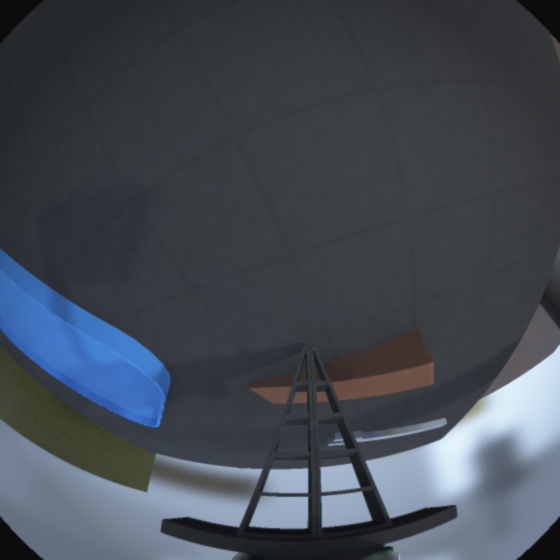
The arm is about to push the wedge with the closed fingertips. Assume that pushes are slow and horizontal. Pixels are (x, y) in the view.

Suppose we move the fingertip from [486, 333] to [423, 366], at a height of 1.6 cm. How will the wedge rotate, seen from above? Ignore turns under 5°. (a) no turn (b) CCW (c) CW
a

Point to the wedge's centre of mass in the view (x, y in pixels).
[358, 377]
